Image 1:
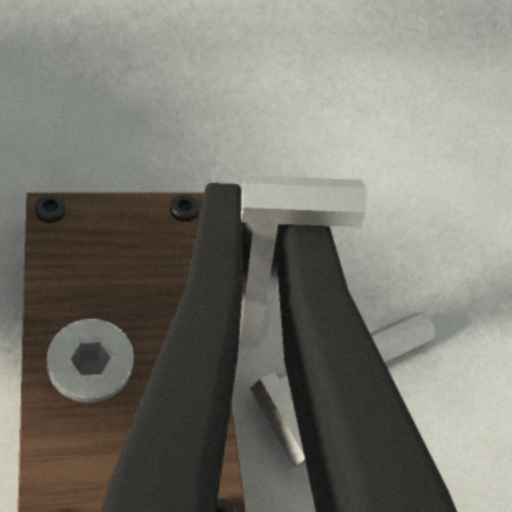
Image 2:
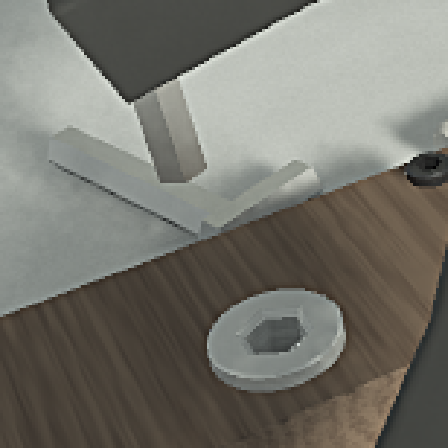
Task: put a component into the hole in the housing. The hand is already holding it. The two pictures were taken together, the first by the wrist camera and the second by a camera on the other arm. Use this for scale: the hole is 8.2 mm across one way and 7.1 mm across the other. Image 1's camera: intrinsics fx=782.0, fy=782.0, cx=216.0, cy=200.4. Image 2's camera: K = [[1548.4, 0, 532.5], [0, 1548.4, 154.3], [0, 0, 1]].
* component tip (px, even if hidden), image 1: [249, 333]
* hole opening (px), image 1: [90, 356]
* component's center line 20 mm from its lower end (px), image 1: [256, 279]
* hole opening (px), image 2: [274, 330]
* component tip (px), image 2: [181, 169]
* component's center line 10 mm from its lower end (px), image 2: [163, 115]
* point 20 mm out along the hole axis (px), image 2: [243, 202]
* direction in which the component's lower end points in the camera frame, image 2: [0.10, 0.75, 0.66]
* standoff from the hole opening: 8 mm
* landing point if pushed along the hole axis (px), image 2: [193, 213]
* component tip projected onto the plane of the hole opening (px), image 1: [242, 349]

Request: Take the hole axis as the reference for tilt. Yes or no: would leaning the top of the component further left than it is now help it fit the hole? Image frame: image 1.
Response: no

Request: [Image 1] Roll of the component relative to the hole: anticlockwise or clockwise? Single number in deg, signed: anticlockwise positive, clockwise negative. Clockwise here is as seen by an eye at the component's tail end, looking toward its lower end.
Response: -9

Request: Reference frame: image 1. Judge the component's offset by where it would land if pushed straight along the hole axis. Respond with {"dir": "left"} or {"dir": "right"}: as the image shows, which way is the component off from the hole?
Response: {"dir": "right"}

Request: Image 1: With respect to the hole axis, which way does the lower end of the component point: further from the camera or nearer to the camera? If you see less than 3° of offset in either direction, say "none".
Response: none

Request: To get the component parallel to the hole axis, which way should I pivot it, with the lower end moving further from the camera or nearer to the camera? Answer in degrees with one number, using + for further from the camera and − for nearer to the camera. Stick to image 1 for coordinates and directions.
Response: 1

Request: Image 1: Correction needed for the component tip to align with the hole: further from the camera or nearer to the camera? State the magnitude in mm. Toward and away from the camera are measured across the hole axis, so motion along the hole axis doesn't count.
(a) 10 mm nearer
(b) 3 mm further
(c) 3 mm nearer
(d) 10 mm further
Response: a

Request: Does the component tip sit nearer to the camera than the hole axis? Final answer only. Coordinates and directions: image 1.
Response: no
